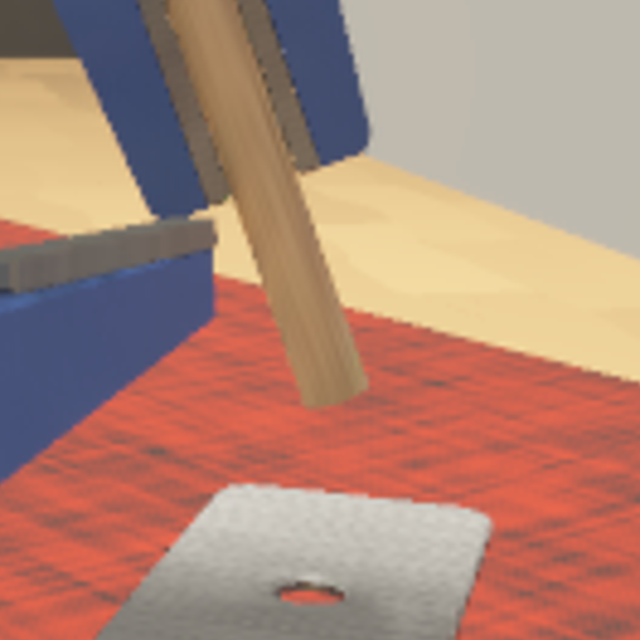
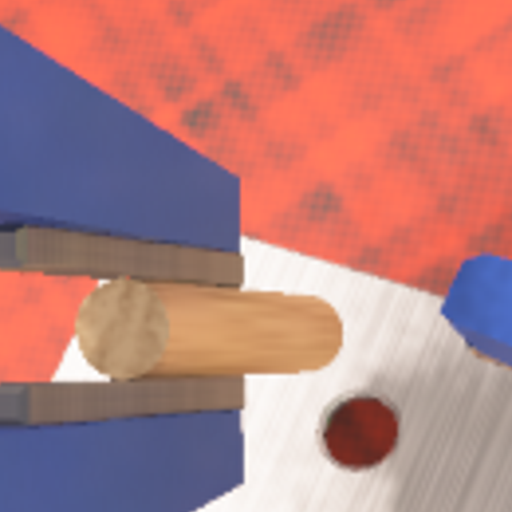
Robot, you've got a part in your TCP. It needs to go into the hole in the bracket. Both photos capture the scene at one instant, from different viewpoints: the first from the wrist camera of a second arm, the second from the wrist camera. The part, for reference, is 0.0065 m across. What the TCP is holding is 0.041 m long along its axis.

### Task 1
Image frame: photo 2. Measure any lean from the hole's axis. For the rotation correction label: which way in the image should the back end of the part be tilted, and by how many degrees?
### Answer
Right, 2.8°
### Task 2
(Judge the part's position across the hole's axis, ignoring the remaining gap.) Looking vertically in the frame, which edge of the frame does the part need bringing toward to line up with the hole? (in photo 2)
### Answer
The bottom edge
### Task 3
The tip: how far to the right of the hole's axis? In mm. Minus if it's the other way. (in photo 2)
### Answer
0.2
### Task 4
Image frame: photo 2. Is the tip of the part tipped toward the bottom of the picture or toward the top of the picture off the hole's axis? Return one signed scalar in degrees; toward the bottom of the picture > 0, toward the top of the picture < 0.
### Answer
-20.8
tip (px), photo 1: [336, 394]
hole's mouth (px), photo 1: [310, 589]
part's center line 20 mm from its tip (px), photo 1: [268, 197]
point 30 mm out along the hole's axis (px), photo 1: [320, 279]
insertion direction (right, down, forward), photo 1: [-0.03, 1.00, 0.08]
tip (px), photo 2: [305, 333]
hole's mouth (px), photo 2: [358, 429]
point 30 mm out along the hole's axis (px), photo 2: [266, 304]
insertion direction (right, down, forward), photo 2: [0.30, 0.37, 0.88]
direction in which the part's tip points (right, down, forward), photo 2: [0.33, 0.02, 0.94]
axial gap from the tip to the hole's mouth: 19.0 mm
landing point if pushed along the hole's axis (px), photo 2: [360, 409]
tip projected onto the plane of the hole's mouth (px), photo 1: [329, 589]
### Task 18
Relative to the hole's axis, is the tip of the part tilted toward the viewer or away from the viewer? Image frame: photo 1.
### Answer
away
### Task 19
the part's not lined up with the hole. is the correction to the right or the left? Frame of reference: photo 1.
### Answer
to the left
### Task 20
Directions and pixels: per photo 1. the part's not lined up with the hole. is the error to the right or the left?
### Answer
to the right
